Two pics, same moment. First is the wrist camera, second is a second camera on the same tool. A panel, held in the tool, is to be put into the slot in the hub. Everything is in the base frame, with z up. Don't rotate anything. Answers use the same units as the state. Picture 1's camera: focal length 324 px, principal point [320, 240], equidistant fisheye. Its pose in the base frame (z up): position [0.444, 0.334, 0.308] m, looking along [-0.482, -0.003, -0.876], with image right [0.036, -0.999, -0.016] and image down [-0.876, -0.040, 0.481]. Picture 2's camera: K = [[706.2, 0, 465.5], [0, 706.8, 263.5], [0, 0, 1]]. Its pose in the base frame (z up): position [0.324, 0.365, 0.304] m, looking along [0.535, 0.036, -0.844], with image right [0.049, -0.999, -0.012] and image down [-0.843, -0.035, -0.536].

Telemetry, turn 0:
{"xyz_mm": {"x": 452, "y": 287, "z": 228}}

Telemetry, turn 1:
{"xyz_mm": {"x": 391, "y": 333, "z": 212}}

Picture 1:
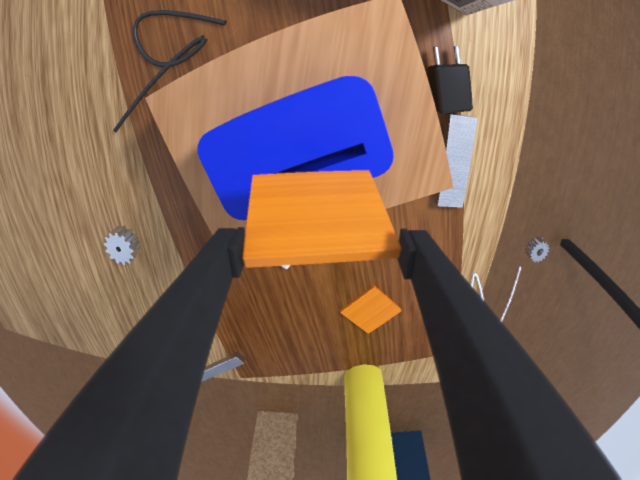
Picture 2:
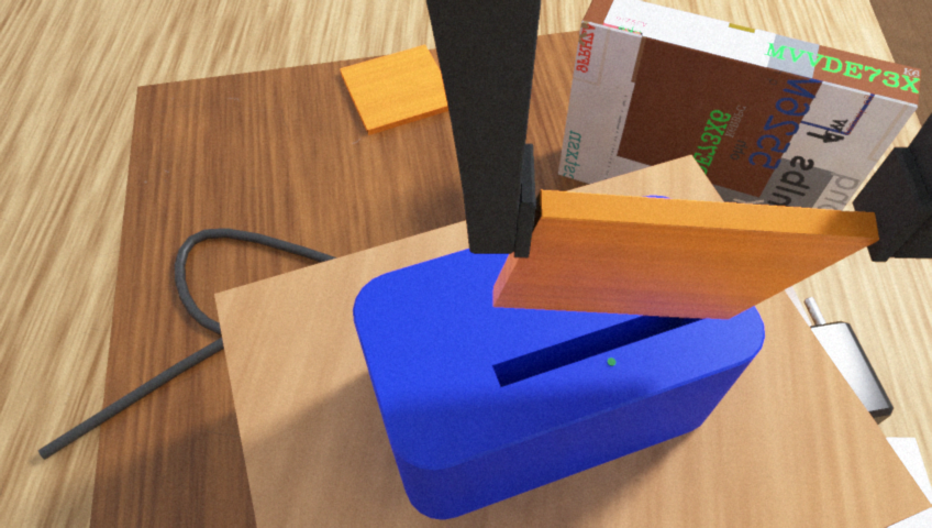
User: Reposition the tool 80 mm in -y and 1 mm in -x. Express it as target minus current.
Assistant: {"x": -1, "y": -80, "z": 0}

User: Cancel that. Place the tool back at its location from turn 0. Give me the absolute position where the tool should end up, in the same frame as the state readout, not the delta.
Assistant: {"x": 452, "y": 287, "z": 228}

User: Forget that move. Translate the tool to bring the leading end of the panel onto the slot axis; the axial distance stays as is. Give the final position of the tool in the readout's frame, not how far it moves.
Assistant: {"x": 391, "y": 333, "z": 212}
